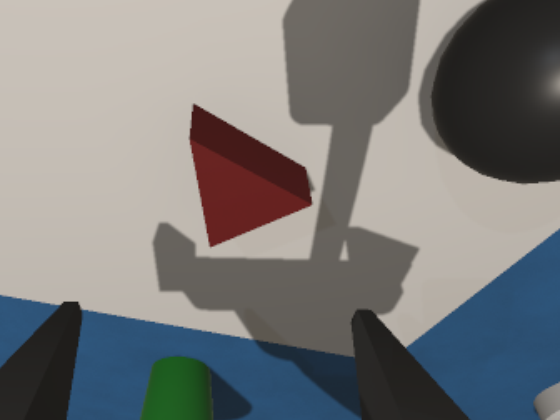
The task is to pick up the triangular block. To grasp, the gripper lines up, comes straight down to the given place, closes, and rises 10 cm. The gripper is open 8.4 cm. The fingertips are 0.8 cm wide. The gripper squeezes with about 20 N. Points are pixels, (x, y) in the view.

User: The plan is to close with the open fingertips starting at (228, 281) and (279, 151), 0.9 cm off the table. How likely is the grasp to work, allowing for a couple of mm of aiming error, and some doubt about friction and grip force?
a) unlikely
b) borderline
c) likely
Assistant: b
